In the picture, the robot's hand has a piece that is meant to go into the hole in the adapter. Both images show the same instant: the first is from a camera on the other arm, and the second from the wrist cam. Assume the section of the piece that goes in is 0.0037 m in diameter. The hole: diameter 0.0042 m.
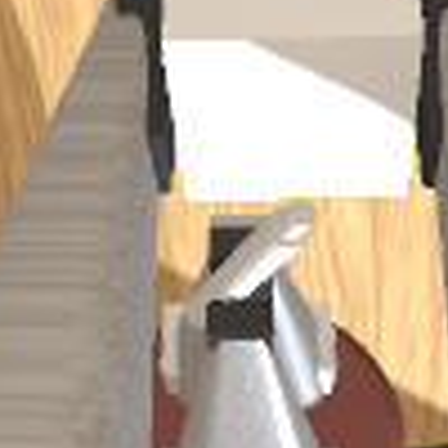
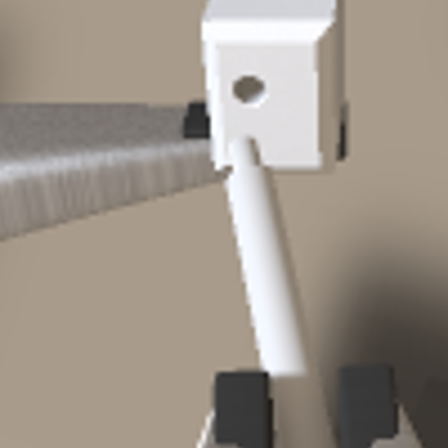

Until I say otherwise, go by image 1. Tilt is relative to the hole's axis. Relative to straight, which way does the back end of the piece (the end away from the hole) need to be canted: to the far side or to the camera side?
Camera side
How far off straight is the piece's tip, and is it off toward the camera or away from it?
15°, toward the camera
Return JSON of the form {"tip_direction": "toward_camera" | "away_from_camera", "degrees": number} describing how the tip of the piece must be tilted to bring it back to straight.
{"tip_direction": "away_from_camera", "degrees": 15}
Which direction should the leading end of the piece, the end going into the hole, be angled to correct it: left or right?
left
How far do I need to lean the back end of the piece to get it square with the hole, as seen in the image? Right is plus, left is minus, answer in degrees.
17°
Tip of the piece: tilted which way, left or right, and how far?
17° to the right
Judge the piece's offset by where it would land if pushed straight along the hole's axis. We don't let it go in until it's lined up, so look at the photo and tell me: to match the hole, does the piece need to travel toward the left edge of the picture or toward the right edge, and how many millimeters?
Toward the right edge, 1.7 mm
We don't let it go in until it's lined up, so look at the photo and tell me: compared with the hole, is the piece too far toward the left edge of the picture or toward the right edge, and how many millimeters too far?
Toward the left edge, 1.7 mm
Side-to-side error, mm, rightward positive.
-1.7 mm
